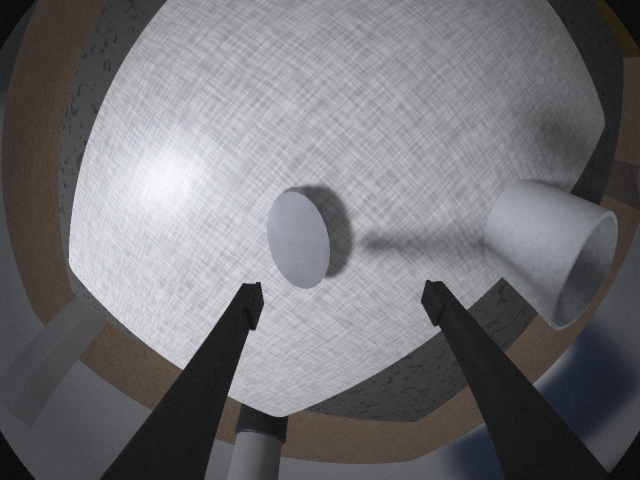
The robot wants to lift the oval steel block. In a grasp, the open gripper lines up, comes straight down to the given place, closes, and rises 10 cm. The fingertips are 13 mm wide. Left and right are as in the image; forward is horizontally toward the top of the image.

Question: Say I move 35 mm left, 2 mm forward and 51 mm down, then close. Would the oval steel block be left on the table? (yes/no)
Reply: no
